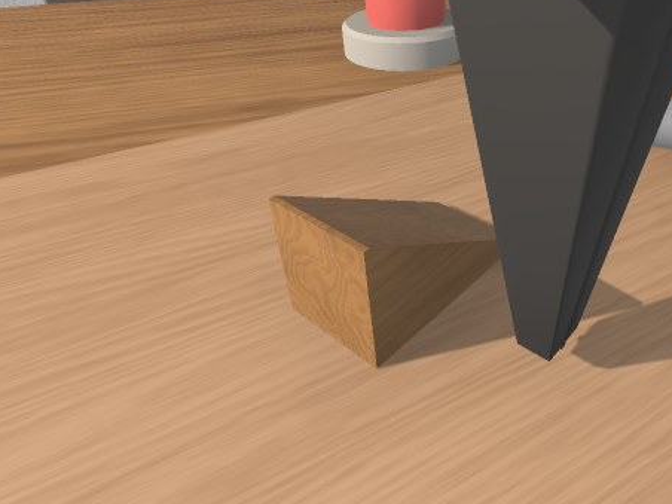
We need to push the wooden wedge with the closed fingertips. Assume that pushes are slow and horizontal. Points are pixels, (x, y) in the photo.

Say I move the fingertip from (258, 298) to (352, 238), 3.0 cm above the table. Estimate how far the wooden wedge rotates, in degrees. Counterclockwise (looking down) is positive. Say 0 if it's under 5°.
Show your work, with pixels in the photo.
In the photo, it goes mostly right.
The center of mass is at (388, 256). Projected to the push's height, it's at (385, 215).
The push's line passes through the center of mass.
Pushing right, through the center of mass, slides it with almost no turn.
Answer: 0
